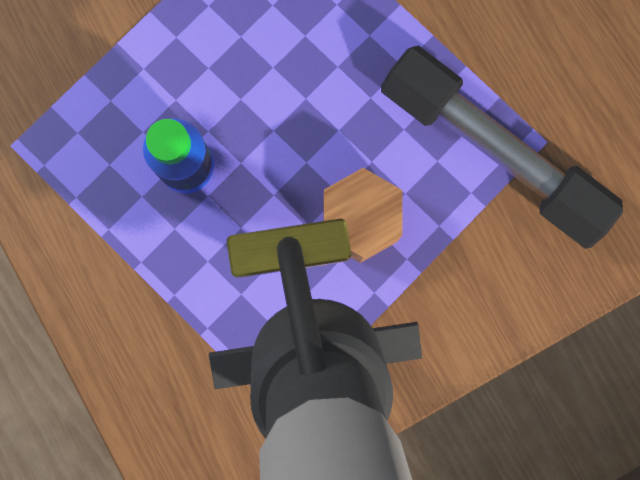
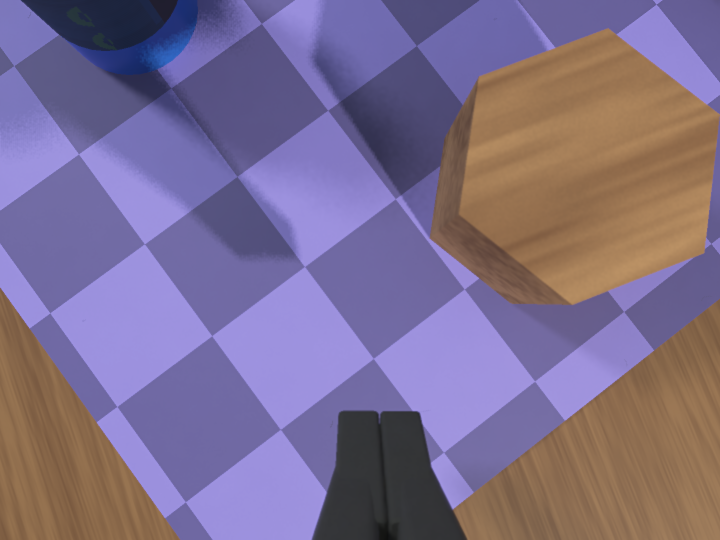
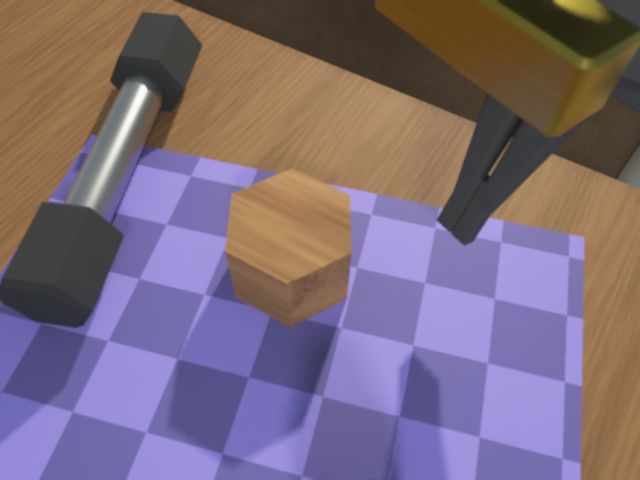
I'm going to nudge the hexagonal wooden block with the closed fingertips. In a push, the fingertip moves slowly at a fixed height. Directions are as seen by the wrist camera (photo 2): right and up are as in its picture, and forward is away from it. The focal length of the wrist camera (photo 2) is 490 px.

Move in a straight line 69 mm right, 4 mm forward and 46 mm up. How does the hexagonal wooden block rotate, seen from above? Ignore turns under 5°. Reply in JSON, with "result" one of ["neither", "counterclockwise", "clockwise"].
{"result": "counterclockwise"}

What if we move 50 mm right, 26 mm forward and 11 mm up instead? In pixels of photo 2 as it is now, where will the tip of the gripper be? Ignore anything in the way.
(553, 355)

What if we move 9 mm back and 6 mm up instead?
(380, 409)

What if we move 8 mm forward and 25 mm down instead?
(377, 516)

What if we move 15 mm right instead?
(444, 424)

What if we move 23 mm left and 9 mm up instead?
(279, 384)

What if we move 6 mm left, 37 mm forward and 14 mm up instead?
(353, 341)

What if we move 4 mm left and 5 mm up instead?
(363, 405)
